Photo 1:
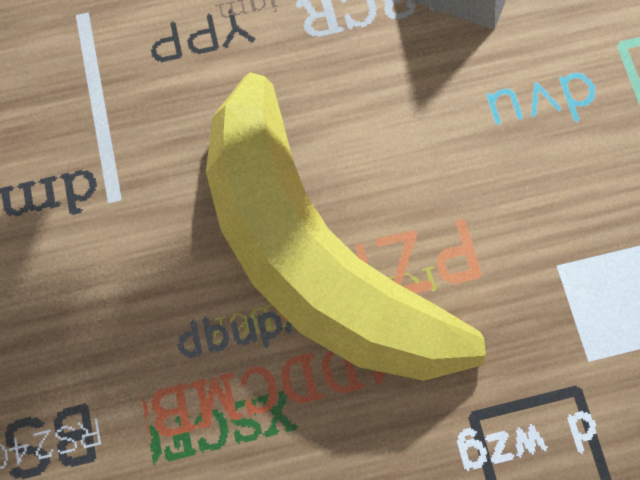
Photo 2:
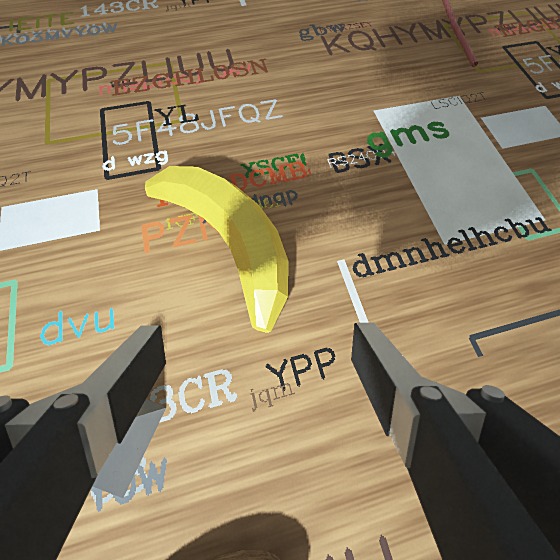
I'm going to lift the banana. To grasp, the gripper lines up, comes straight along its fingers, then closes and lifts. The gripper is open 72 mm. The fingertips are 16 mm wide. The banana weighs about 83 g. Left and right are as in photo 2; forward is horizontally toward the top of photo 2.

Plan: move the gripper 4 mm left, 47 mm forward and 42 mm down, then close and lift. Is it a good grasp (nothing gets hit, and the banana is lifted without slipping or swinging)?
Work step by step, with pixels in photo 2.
Open fingertips: (193, 273) and (320, 272)
Their height above the table: 32 mm
Way in: clear.
Between the pads: nothing. They close 3 mm short of it.
Answer: No
